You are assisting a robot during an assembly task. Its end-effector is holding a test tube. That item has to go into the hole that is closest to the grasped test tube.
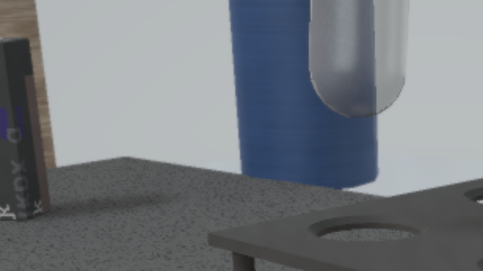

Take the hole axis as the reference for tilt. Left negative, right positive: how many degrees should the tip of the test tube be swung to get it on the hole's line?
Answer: 3.5°

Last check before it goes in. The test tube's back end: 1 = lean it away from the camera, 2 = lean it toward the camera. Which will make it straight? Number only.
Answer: 2

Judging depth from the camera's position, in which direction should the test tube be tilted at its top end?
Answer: Toward the camera's position

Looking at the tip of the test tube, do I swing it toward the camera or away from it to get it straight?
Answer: Away

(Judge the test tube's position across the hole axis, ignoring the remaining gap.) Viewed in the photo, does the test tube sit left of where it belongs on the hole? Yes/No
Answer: Yes

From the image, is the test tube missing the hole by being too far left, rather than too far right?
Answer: Yes

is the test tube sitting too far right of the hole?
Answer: no

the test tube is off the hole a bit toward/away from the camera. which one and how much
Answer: toward, 4.3 mm

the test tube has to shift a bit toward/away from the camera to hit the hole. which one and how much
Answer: away, 4.3 mm

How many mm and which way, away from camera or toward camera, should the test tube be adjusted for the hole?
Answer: 4.3 mm away from the camera.
